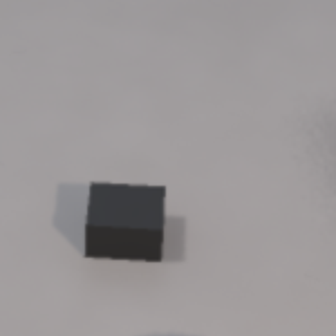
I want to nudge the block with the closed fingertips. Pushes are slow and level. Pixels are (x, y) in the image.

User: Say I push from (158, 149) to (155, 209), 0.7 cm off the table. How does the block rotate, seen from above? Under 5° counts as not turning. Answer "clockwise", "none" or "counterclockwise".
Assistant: clockwise

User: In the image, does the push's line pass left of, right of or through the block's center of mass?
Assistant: Right of it

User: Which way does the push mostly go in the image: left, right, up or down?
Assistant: down
